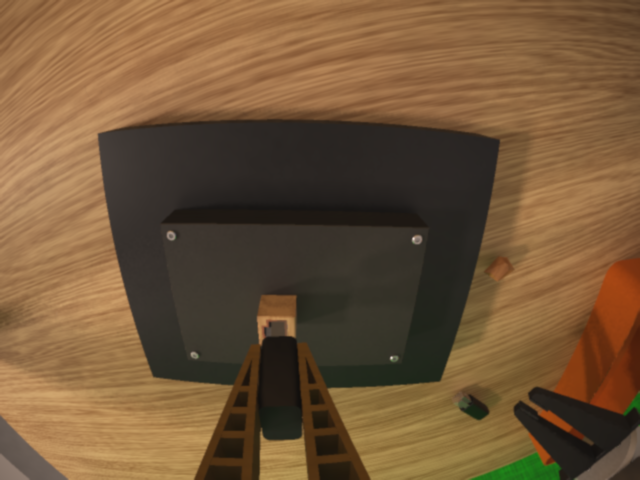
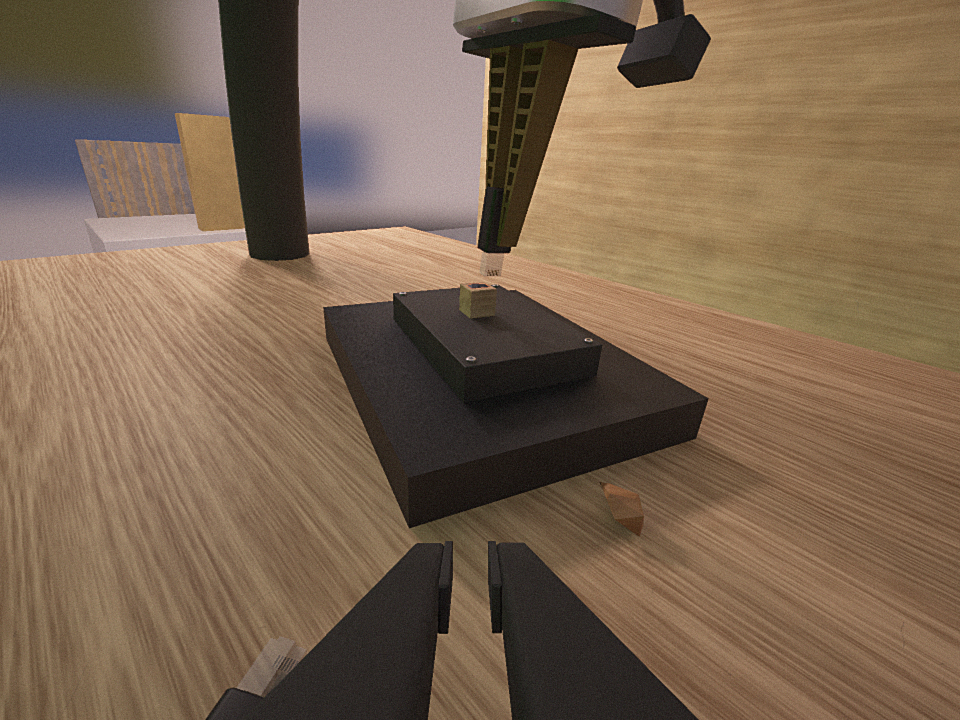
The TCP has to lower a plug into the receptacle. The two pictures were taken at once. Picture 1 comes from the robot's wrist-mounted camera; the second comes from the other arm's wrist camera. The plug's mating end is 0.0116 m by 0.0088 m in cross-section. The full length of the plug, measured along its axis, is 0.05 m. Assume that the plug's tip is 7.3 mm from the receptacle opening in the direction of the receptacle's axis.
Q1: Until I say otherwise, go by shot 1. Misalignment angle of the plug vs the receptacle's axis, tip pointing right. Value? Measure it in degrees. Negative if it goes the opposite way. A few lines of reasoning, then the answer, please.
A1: Tip at (280, 331)
30 mm back along its center line: (280, 380)
If it were straight, that would be at (275, 384)
The difference has a component of 4.7 px right
At about 2.88 px/mm, that's 4.7 / 2.88 = 1.6 mm
Its tail end leans asin(1.6 / 30) = 3° that way, so its tip points left
Final answer: -3
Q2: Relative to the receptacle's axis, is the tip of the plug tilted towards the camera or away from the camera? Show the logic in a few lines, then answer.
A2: If it were straight, the plug would be seen about 40° from end-on
It's seen about 35° from end-on
Its tail end leans 40 - 35 = 5° towards the camera, so its tip points away from the camera
Final answer: away
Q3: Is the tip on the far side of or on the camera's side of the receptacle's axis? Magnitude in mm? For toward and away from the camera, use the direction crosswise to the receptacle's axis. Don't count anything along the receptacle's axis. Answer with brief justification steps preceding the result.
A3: Shot 1: tip at (280, 331), receptacle at (276, 332)
Shot 2: tip at (489, 274), receptacle at (478, 286)
Let g be the gap along the axis, d the offset away from shot 1's camera, and s the offset to the right in shot 1
s ≈ 1.4 mm
In shot 1 it looks -0.4 mm out along the axis: 0.64 g + 0.77 d - 0.01 s = -0.4
In shot 2 it looks 7.3 mm out along the axis: 0.96 g - 0.1 d - 0.26 s = 7.3
Solving: g = 7.3 mm, d = -6.6 mm
Final answer: 6.6 mm to the camera's side
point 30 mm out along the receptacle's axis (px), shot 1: (271, 381)
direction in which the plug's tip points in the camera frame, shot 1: [-0.10, -0.34, 0.93]
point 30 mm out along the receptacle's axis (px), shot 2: (481, 236)
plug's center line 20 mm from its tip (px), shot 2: (495, 242)
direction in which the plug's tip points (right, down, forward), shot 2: [-0.14, 0.88, 0.45]
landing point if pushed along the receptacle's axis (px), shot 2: (489, 286)
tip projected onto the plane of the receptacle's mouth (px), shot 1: (281, 321)
